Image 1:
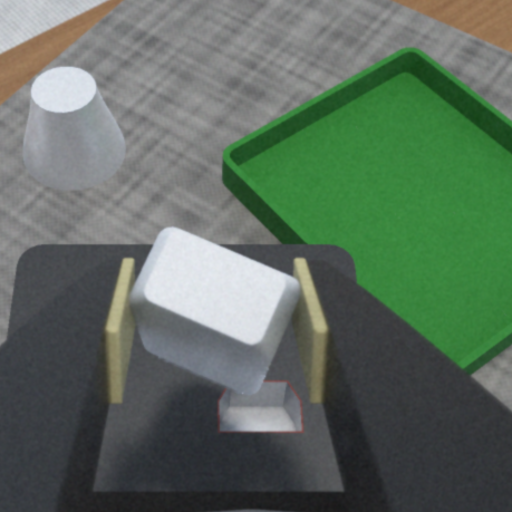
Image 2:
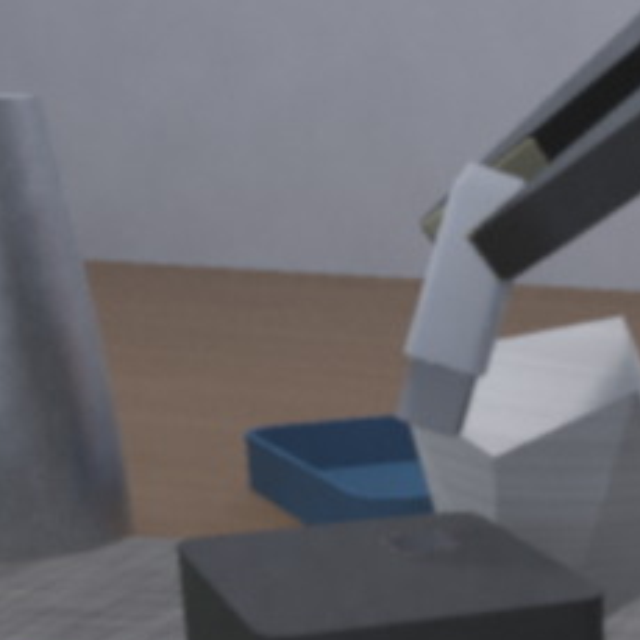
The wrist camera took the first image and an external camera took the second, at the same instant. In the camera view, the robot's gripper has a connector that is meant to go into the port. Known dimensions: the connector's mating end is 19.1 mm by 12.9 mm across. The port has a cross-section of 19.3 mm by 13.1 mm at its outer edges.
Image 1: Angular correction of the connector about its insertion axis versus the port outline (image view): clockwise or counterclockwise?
counterclockwise

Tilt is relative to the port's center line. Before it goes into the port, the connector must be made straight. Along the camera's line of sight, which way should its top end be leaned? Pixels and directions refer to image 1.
Away from the camera

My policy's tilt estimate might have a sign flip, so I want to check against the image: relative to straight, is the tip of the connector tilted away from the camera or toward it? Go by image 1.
The tip is tilted away from the camera.

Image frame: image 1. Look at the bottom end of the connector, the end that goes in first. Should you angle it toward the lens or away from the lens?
toward

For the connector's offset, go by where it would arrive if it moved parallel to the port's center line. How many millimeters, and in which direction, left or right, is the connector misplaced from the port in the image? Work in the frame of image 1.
11.5 mm, left

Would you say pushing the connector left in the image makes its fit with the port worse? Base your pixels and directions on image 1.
Yes

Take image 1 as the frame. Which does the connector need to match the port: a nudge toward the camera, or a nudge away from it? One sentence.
It needs a nudge away from the camera.
